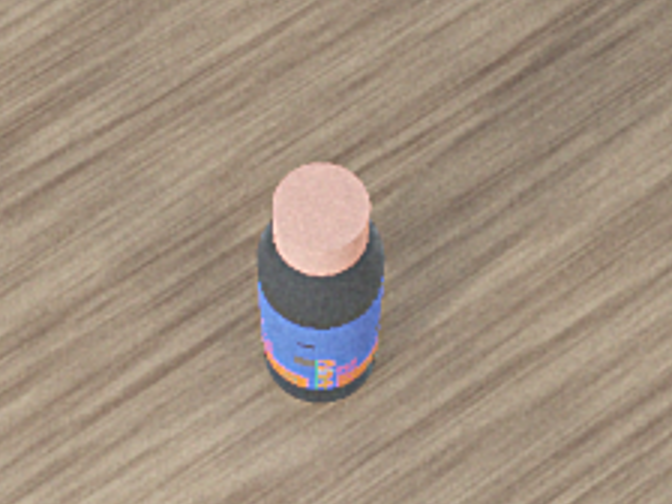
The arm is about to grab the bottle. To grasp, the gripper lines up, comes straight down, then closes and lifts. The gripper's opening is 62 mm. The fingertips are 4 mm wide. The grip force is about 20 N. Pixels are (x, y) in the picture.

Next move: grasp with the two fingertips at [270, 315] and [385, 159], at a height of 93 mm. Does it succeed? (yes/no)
yes
